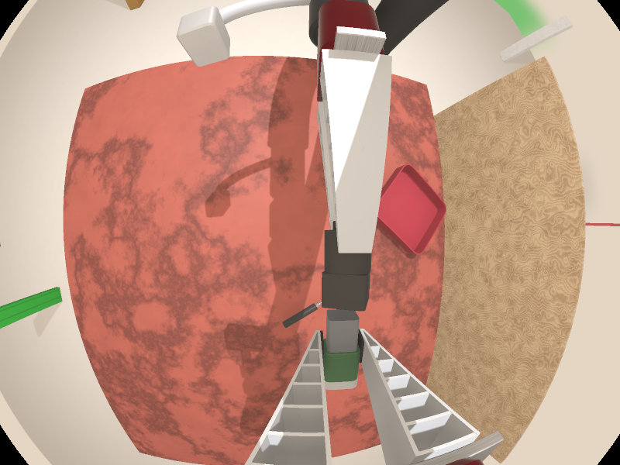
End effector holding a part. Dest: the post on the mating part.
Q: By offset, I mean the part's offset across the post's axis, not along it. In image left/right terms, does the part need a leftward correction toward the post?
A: Yes

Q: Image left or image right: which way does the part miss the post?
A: Image right

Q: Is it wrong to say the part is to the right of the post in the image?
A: No

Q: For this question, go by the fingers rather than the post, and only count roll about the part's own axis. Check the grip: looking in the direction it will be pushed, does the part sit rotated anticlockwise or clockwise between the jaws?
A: It sits rotated clockwise between the jaws.

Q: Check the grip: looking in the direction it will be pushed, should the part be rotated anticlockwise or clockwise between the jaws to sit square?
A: It should be rotated anticlockwise between the jaws.

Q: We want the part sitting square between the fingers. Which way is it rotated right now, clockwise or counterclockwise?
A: Right now it's rotated clockwise, by 19°.

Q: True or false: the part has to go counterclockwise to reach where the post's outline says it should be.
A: True.

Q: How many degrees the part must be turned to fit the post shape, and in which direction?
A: 19° counterclockwise

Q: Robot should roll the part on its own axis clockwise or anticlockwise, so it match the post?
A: anticlockwise
